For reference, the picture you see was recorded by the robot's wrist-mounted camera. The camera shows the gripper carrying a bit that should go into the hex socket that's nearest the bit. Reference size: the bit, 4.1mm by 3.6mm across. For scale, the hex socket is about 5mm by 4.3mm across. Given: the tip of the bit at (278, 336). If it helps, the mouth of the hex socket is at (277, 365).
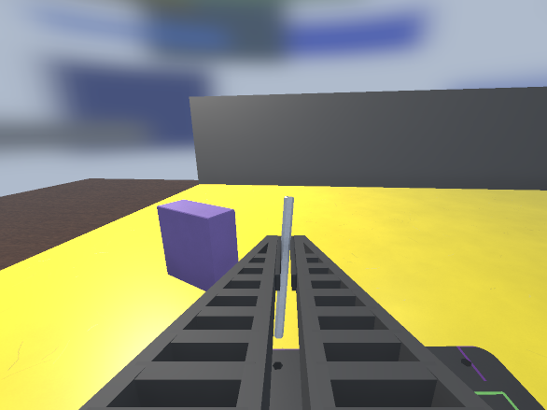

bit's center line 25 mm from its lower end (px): (282, 284)
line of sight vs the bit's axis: 55°
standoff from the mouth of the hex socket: 17.6 mm
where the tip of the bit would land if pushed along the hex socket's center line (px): (279, 367)
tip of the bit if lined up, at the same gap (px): (277, 335)
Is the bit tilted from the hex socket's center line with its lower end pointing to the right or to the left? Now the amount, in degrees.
5° left
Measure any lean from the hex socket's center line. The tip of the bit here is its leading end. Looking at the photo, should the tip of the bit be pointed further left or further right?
It should be pointed further right.
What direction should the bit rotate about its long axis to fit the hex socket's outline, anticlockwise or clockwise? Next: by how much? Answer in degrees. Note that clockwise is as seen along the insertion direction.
Unclear from this view: somewhere between 33° clockwise and 1° clockwise. I'd look again from closer, or from another side.
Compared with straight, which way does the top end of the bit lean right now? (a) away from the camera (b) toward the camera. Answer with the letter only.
a
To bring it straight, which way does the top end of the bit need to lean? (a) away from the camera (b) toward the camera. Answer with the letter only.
b
